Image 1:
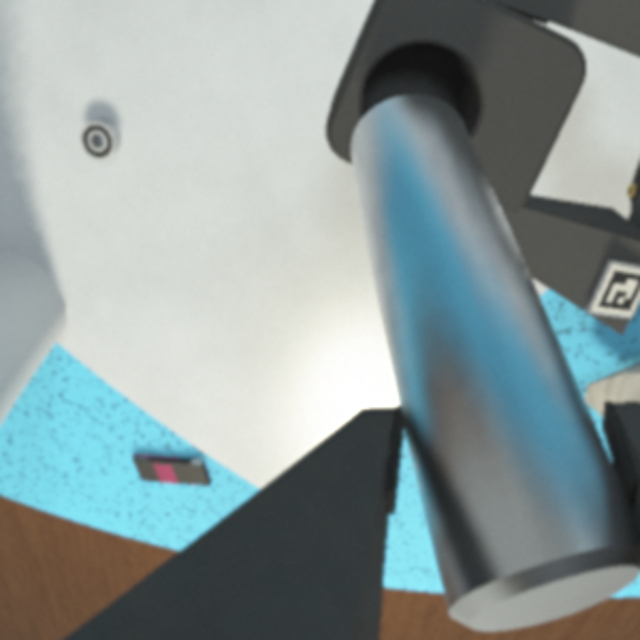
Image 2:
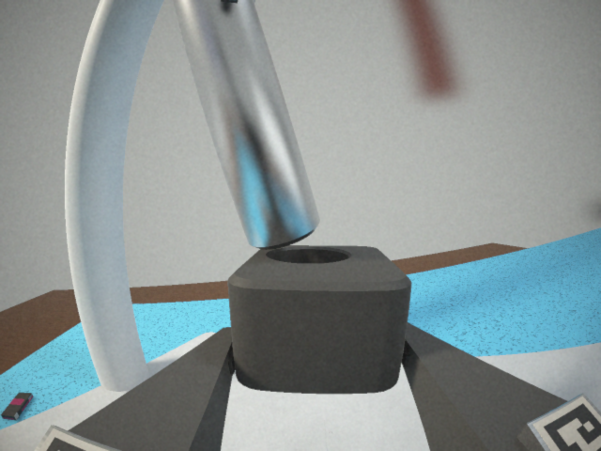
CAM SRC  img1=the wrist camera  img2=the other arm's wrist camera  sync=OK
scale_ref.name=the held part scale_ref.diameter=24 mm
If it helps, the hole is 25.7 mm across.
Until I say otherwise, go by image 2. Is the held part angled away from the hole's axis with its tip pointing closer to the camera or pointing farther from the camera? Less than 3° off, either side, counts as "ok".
Farther

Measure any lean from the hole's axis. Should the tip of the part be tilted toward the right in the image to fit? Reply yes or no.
no

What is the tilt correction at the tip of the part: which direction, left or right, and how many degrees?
Left, 17°

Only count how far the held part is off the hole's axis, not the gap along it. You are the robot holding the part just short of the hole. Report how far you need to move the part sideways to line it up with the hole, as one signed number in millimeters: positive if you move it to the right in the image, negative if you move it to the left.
+7 mm

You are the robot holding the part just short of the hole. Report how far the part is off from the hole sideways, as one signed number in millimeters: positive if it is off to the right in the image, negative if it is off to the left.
-7 mm

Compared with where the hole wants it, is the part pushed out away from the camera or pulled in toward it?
Pushed out

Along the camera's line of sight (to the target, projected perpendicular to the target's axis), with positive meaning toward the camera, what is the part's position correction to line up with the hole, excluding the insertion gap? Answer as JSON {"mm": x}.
{"mm": 1}
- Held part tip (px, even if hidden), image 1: (407, 140)
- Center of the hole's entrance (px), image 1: (422, 102)
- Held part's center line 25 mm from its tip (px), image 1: (431, 219)
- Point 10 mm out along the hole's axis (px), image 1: (426, 112)
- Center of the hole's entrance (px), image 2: (308, 253)
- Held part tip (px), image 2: (285, 234)
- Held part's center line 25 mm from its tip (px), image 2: (260, 159)
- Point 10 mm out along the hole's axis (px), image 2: (309, 222)
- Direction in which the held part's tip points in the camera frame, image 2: [0.28, 0.91, 0.31]
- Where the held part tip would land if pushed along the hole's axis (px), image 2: (285, 253)
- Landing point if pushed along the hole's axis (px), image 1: (406, 133)

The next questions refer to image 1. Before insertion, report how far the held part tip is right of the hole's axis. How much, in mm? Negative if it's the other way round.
-4

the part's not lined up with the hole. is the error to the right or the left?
to the left

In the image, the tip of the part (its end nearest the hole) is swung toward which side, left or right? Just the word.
left
